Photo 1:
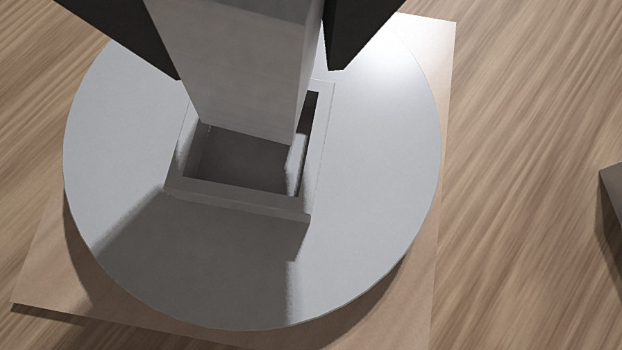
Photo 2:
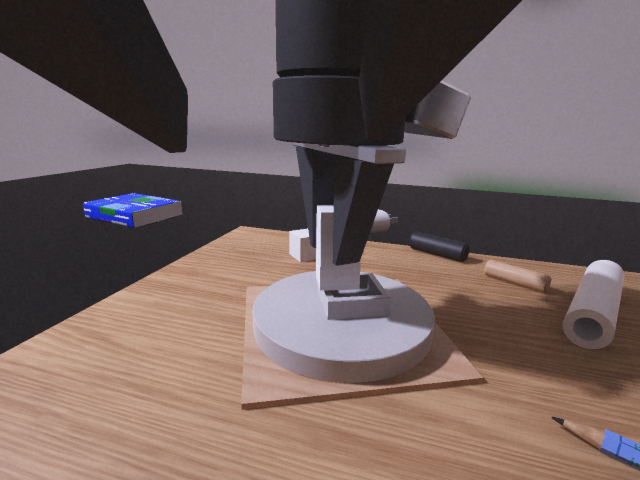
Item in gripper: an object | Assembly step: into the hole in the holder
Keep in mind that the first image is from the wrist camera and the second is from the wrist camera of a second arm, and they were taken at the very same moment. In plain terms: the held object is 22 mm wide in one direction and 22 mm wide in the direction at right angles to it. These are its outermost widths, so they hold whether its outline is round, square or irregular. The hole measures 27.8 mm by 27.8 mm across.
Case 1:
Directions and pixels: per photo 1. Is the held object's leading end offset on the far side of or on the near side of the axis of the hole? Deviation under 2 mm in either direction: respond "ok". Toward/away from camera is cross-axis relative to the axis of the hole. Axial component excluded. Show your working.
Photo 1: tip at (259, 94), hole at (253, 132)
Photo 2: tip at (336, 282), hole at (352, 285)
Let g be the gap along the axis, d the offset away from photo 1's camera, and s the offset to the right in photo 1
s ≈ 4.0 mm
In photo 1 it looks 8.4 mm out along the axis: 0.4 g + 0.91 d - 0.05 s = 8.4
In photo 2 it looks 0.8 mm out along the axis: 0.9 g - 0.29 d + 0.32 s = 0.8
Solving: g = 2.2 mm, d = 8.5 mm
So: Far side
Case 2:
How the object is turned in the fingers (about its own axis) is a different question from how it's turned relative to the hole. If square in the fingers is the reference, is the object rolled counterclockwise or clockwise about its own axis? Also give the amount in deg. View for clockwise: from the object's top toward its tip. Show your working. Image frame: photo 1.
Across its tip, its midline runs from (215, 82) to (303, 105)
Square in the fingers, that would run from (213, 95) to (304, 92)
So it's rolled about 18° clockwise
So: Clockwise, 18 deg
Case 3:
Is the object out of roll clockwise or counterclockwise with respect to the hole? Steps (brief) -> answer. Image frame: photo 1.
Across its tip, its midline runs from (215, 82) to (303, 105)
Matched to the hole, that would run from (215, 85) to (303, 103)
So it's rolled about 3° clockwise
So: Clockwise
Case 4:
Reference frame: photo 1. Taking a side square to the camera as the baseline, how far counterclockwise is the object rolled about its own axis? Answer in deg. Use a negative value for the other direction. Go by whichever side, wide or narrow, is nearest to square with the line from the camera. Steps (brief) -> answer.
Across its tip, its midline runs from (215, 82) to (303, 105)
Square to the camera, that would run from (213, 97) to (304, 91)
So it's rolled about 20° clockwise
So: -20
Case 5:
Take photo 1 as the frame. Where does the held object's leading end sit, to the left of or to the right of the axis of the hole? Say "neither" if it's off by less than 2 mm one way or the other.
Right
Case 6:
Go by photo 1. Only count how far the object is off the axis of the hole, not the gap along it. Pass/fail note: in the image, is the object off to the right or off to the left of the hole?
Off to the right
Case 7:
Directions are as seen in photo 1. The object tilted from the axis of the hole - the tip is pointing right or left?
Left
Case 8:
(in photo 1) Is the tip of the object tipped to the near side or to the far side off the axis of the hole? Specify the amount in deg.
Far side, 2 deg
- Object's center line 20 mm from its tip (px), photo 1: (255, 45)
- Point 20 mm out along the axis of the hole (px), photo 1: (239, 92)
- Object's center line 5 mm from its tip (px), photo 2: (337, 274)
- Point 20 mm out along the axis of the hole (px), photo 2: (354, 253)
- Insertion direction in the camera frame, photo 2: [-0.03, 0.94, 0.33]
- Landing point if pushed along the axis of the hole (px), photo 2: (336, 286)
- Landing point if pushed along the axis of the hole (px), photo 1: (260, 98)
